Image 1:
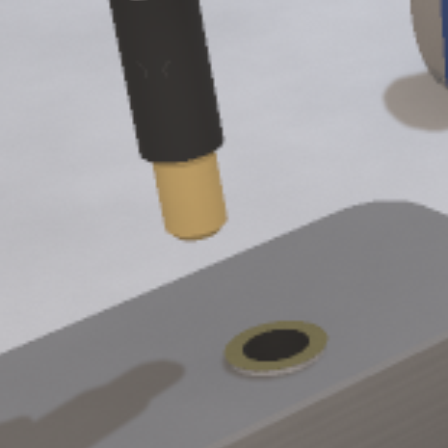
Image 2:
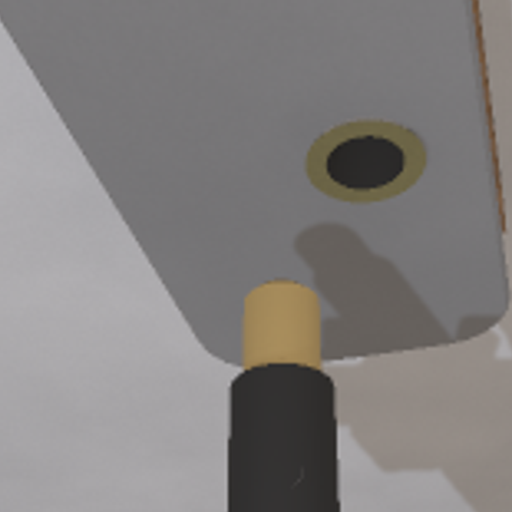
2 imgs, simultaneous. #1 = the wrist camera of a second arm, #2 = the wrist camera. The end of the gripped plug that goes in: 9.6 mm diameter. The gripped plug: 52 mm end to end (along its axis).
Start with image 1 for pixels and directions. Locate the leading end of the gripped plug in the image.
[197, 231]
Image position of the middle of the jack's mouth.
[276, 345]
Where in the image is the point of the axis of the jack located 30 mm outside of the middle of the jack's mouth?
[244, 163]
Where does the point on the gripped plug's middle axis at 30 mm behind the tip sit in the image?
[162, 44]
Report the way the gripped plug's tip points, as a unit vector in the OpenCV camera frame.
[0.12, 0.89, 0.44]
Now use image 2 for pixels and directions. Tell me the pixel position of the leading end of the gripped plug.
[281, 294]
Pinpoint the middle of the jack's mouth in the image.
[365, 163]
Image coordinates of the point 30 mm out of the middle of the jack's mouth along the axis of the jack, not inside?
[378, 358]
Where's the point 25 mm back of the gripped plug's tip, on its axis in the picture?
[283, 473]
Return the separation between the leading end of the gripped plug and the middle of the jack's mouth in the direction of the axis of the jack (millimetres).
16.7 mm
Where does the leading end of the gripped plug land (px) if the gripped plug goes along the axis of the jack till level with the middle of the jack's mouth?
[280, 193]
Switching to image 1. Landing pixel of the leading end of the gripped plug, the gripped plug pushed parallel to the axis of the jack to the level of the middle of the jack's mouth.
[216, 328]
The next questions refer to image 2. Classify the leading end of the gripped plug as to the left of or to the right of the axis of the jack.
left
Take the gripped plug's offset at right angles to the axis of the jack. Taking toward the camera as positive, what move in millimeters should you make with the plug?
5.3 mm
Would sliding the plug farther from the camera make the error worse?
Yes
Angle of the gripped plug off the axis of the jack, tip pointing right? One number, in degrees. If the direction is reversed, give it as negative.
0
